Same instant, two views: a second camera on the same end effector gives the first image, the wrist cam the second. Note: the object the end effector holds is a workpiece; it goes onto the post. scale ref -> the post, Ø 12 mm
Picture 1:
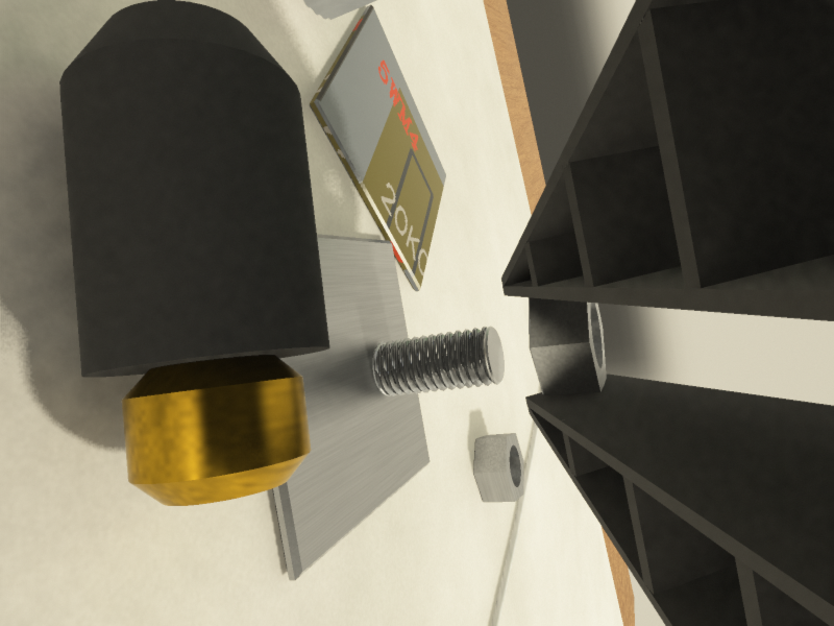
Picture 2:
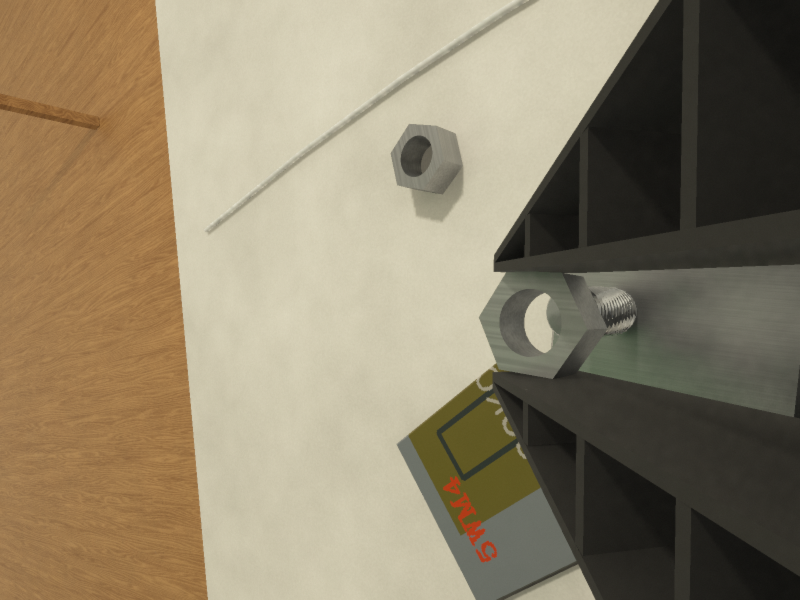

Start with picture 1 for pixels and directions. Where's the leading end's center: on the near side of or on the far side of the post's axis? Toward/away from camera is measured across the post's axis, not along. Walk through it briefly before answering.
Picture 1: leading end at [541, 339], post at [496, 354]
Picture 2: leading end at [552, 323], post at [570, 312]
Let g be the gap along the axis, d the offset away from picture 1's camera, and s the offset downward in picture 1
s ≈ -1.8 mm
In picture 1 it looks 8.8 mm out along the axis: 0.96 g + 0.27 d = 8.8
In picture 2 it looks 3.4 mm out along the axis: 0.41 g + 0.89 d - 0.21 s = 3.4
Solving: g = 9.4 mm, d = -1.0 mm
=> near side
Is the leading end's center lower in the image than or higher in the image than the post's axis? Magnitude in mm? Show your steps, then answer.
Leading end at [541, 339], post at [496, 354]
Gap along the axis ≈ 9.4 mm
Pushed straight on, it lands at [493, 345]
Its miss has a component of 9.1 px toward the top of the picture
Scale that way ≈ 5.1 px/mm
Offset = 9.1 / 5.1 = 1.8 mm
=> higher, 1.8 mm
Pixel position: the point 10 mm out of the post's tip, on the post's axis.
[546, 348]
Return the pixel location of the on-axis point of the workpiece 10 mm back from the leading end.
[595, 333]
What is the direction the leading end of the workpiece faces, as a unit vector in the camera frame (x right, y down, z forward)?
[-0.91, 0.12, 0.40]
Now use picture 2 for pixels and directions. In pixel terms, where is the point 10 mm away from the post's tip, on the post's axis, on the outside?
[548, 313]
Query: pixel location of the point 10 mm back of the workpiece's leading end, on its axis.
[529, 322]
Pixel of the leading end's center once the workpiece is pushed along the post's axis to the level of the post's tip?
[572, 321]
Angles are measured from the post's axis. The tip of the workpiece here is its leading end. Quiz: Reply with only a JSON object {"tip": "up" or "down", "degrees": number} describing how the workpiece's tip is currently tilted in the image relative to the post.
{"tip": "down", "degrees": 2}
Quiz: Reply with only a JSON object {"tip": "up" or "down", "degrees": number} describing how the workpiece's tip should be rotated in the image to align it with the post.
{"tip": "up", "degrees": 2}
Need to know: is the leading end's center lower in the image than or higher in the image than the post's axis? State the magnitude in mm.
lower, 2.0 mm
